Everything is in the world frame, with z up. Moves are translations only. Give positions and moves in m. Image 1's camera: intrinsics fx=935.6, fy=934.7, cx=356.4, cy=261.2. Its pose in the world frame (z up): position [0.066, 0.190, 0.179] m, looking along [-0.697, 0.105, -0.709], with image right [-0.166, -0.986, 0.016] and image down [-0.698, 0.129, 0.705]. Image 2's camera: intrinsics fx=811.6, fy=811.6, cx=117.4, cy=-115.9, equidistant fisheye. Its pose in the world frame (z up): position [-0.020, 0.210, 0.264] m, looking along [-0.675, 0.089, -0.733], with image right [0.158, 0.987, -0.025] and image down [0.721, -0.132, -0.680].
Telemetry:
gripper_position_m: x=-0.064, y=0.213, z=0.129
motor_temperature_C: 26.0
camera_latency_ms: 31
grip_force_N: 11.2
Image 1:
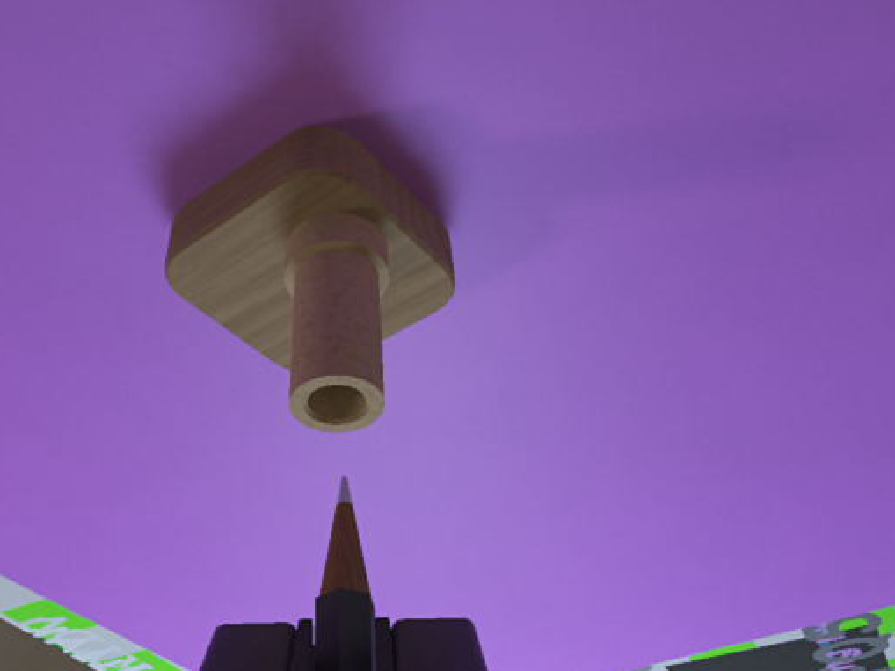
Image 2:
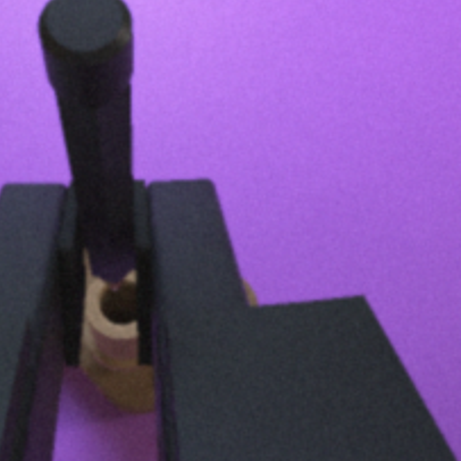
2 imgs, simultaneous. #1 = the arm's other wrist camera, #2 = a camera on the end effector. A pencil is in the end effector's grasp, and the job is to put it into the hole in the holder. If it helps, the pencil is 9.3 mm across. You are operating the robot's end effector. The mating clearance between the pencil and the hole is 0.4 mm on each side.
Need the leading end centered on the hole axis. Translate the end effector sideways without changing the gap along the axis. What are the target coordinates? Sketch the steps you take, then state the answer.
Now at x=-0.064, y=0.213, z=0.129
Move by x=0.000, y=0.001, z=0.000
x: -0.064 + 0.000 = -0.064
y: 0.213 + 0.001 = 0.214
z: 0.129 + 0.000 = 0.129
Final answer: x=-0.064, y=0.214, z=0.129
